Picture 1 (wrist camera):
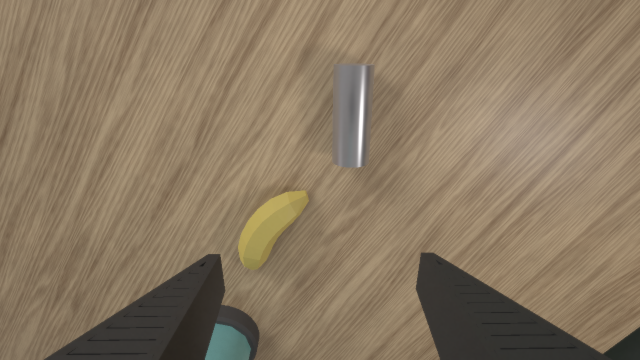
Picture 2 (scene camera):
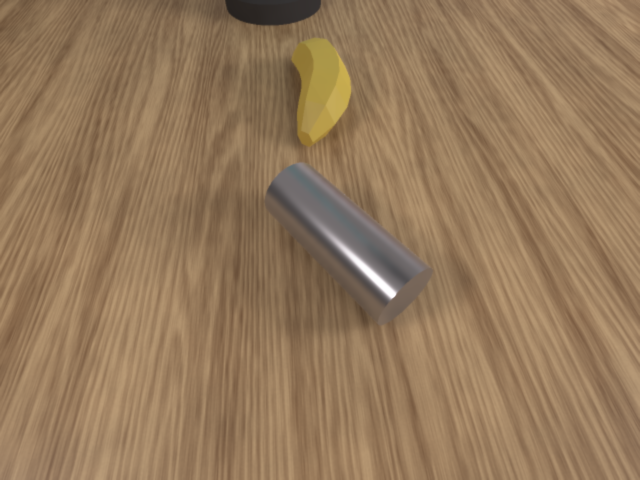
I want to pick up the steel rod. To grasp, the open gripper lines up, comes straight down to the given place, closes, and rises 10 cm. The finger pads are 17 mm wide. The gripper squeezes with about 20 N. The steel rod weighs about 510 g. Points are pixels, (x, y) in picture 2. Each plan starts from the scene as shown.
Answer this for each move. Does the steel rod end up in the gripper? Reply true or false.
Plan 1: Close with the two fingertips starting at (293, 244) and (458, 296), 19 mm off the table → false
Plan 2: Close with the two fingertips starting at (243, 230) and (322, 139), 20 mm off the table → false
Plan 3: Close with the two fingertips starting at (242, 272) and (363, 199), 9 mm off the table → true
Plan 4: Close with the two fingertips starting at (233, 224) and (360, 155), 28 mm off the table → false
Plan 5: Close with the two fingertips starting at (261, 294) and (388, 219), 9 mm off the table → true
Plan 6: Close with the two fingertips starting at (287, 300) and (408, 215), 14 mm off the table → true
